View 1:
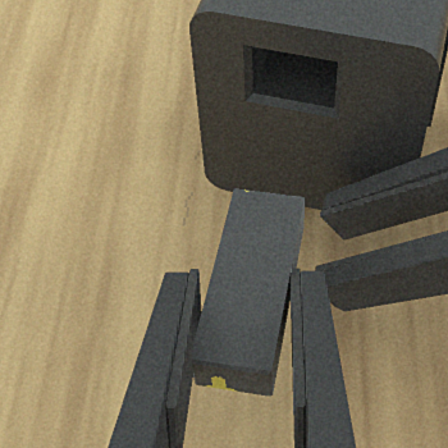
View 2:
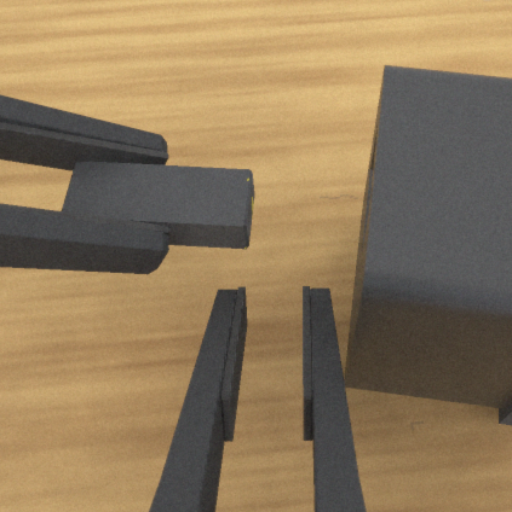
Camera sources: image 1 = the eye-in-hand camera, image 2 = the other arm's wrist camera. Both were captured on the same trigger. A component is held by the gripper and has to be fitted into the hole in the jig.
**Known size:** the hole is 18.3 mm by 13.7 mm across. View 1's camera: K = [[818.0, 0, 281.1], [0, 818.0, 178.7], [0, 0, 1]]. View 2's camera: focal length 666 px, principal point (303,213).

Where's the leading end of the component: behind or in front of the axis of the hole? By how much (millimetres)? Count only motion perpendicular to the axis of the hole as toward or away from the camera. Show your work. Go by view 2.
View 2: tip at (250,209), hole at (369,189)
View 1: tip at (270,205), hole at (292,82)
Let g be the gap along the axis, d the offset away from view 2's camera, and s the offset downward in view 2
s ≈ 7.1 mm
In view 2 it looks 24.8 mm out along the axis: 1.0 g + 0.03 d = 24.8
In view 1 it looks 25.1 mm out along the axis: 0.72 g + 0.66 d + 0.23 s = 25.1
Solving: g = 24.5 mm, d = 8.8 mm
=> Behind, 8.8 mm
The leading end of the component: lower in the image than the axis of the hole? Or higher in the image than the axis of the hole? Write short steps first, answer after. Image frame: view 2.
Tip at (250,209), hole at (369,189)
Gap along the axis ≈ 24.6 mm
Pushed straight in, it lands at (364,223)
Its miss has a component of 34.2 px toward the bottom of the picture
Scale that way ≈ 4.83 px/mm
Offset = 34.2 / 4.83 = 7.1 mm
=> Lower
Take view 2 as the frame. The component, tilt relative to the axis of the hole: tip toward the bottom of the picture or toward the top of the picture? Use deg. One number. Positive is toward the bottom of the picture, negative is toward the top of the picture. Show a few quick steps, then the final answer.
Tip at (250,209)
30 mm back along its center line: (113,202)
If it were straight, that would be at (115,193)
The difference has a component of 9.0 px toward the bottom of the picture
At about 4.58 px/mm, that's 9.0 / 4.58 = 2.0 mm
Its rear end leans asin(2.0 / 30) = 4° that way, so its tip points toward the top of the picture
=> -4
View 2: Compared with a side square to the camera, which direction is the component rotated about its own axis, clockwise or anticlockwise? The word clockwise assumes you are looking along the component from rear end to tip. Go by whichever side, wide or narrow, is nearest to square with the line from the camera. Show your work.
Across its tip, its midline runs from (247,236) to (253,184)
Square to the camera, that would run from (249,240) to (252,179)
So it's rolled about 32° anticlockwise
=> Anticlockwise
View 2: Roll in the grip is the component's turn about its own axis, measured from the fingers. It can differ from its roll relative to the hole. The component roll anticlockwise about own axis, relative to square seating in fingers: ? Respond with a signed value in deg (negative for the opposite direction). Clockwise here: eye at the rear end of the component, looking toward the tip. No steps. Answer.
1
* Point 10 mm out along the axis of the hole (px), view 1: (280,116)
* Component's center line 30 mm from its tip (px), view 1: (241,336)
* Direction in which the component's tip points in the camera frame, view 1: [0.17, -0.77, 0.62]
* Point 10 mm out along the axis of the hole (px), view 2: (320,183)
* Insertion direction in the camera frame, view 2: [0.99, 0.12, -0.06]
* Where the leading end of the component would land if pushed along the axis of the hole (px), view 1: (297,119)
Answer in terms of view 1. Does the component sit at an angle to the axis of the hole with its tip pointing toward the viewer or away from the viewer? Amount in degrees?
Away, 1°
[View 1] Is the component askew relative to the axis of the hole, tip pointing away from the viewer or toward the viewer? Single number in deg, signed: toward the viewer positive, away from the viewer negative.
-1
